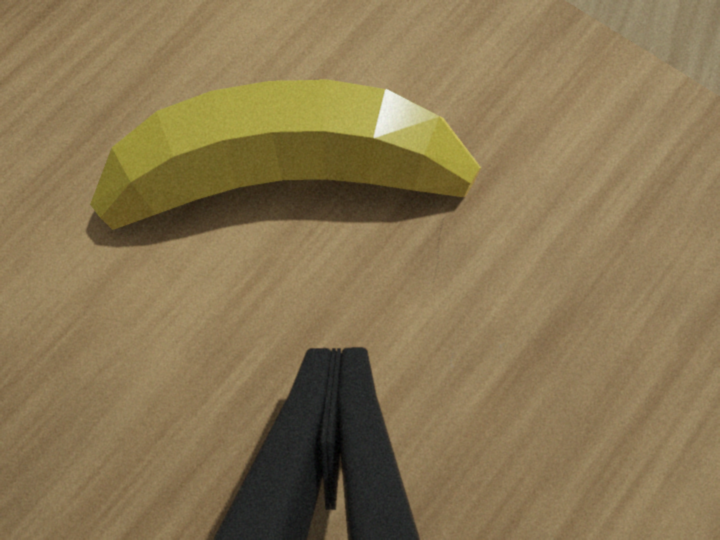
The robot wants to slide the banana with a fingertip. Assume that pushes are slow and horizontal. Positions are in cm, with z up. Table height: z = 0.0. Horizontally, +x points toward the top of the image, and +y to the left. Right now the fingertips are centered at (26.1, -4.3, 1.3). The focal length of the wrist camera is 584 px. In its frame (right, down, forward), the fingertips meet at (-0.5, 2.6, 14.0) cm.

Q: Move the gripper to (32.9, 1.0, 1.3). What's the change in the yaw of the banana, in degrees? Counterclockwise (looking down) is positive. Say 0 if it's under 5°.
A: -29

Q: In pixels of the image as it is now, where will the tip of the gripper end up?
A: (149, 126)

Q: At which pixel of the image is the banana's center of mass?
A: (280, 145)

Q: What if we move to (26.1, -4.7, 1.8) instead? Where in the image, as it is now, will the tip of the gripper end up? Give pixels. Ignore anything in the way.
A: (353, 375)
